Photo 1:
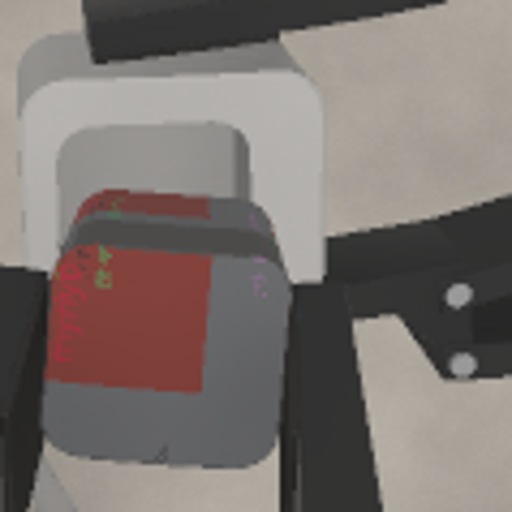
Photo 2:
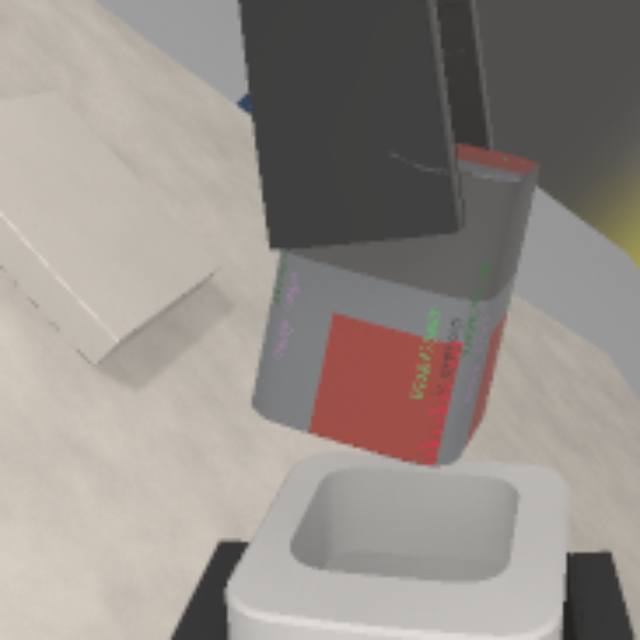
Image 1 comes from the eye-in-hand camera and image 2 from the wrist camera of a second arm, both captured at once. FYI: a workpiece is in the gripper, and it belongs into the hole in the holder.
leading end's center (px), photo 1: (169, 285)
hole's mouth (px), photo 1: (155, 212)
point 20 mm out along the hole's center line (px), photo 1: (170, 260)
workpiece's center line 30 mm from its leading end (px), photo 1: (166, 340)
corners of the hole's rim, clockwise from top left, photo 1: (55, 127), (250, 119), (250, 289), (60, 300)
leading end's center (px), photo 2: (372, 412)
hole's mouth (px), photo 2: (409, 520)
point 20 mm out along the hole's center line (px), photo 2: (408, 401)
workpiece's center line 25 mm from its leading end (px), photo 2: (407, 246)
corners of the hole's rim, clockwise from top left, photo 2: (328, 463), (521, 477), (506, 585), (279, 564)
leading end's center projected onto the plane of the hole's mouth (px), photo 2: (373, 517)
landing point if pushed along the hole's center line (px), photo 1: (156, 240)
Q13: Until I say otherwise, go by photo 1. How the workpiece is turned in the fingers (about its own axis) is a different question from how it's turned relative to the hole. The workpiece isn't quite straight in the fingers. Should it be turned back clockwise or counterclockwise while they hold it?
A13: It should be turned back counterclockwise, 2 degrees.
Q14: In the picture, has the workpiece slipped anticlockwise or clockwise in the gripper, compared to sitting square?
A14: clockwise
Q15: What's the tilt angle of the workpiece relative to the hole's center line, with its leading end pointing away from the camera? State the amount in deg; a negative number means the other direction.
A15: 12
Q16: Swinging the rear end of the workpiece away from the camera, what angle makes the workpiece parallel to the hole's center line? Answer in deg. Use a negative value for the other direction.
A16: 12
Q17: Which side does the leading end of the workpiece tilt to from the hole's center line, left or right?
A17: right
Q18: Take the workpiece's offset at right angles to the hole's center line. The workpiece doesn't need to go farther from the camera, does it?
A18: No, it doesn't.
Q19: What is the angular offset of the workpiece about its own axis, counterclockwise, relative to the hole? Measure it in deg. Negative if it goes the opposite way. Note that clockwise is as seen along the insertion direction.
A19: -6
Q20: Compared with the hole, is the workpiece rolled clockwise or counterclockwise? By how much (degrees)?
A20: clockwise, 6°
